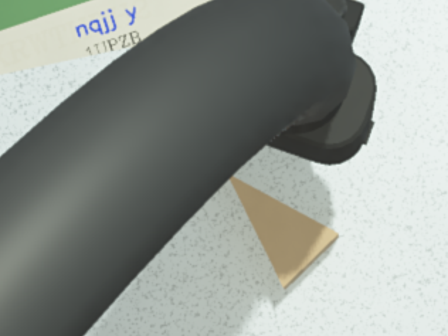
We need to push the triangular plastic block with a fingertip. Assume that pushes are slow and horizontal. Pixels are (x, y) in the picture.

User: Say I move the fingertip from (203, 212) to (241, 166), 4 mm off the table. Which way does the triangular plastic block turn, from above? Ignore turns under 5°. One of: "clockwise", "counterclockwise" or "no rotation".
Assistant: clockwise
